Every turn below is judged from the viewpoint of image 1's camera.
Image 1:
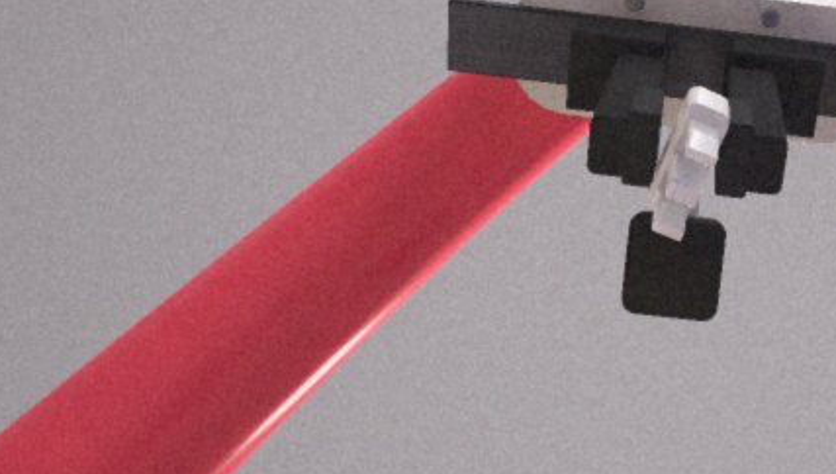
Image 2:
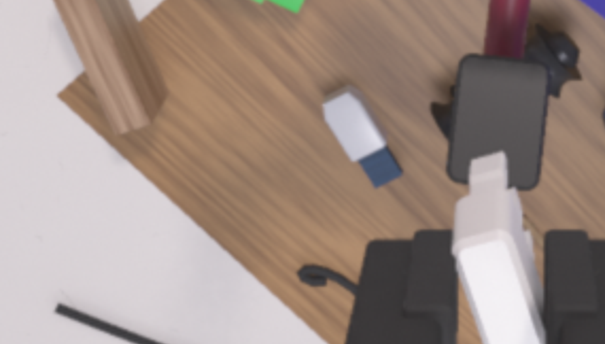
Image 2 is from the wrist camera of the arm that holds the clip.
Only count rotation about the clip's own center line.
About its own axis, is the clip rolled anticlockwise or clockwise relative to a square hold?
Clockwise
